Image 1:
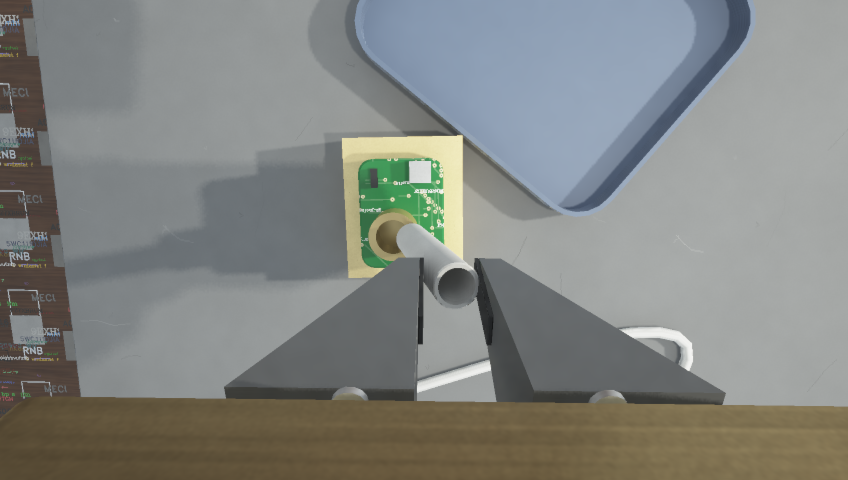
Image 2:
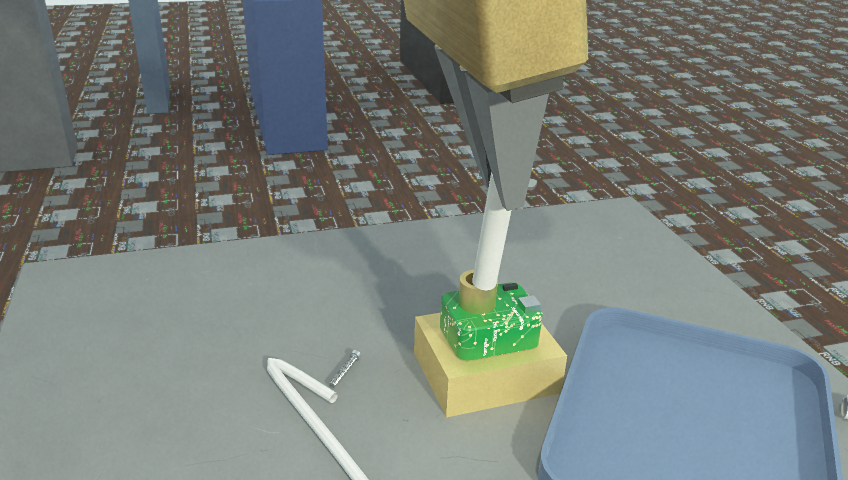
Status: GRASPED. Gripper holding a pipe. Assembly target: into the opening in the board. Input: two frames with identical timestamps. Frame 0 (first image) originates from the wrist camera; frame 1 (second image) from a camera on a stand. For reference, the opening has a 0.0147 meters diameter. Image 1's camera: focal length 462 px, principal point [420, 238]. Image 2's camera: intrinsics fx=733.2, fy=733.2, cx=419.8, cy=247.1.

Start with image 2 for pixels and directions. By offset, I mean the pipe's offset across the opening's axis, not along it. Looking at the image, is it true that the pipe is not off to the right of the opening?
No
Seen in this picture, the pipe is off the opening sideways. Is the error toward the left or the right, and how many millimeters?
Toward the right, 3.1 mm
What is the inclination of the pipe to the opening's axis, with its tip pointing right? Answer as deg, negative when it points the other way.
-4.4
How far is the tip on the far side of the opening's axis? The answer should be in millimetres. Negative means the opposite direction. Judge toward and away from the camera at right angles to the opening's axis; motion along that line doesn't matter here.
-7.5
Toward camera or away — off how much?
7.5 mm toward the camera.
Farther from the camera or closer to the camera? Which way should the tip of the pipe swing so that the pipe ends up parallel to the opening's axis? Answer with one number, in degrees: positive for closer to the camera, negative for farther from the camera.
10.4
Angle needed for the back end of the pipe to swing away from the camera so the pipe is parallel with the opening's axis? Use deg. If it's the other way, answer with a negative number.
10.4
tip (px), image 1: [411, 238]
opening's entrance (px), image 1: [393, 237]
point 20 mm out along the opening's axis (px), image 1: [389, 246]
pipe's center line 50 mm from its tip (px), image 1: [438, 267]
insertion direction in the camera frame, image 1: [0.01, -0.18, 0.98]
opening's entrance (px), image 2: [478, 279]
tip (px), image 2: [484, 281]
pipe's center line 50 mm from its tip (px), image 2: [498, 209]
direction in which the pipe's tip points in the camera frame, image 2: [-0.08, 0.75, 0.65]
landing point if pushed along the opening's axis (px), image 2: [483, 287]
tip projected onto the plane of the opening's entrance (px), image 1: [412, 237]
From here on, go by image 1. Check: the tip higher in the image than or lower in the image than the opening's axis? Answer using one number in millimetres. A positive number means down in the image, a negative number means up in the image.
0.1
